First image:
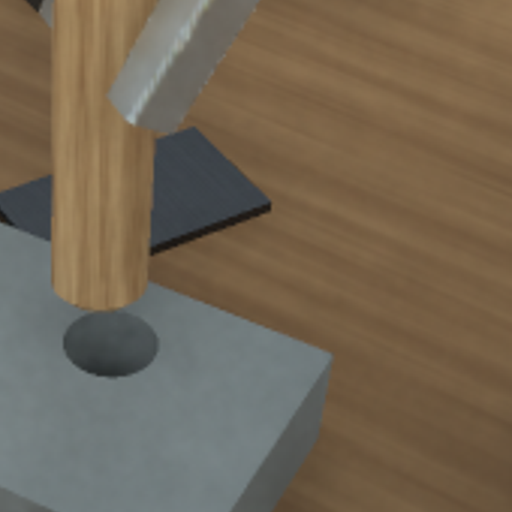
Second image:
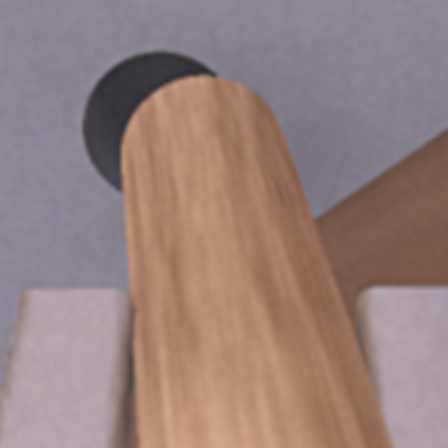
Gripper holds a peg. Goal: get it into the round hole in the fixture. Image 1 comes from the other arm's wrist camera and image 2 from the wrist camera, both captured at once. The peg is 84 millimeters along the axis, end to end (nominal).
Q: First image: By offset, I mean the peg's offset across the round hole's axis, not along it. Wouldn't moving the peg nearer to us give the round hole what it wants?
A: Yes
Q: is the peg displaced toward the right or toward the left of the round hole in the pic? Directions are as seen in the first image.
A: toward the left
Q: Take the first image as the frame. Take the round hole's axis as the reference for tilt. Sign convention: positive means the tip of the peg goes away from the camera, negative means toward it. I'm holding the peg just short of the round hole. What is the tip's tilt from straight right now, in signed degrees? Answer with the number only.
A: -7
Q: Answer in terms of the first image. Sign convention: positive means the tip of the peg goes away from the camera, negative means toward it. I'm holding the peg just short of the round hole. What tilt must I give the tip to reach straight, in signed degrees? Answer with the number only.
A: 7
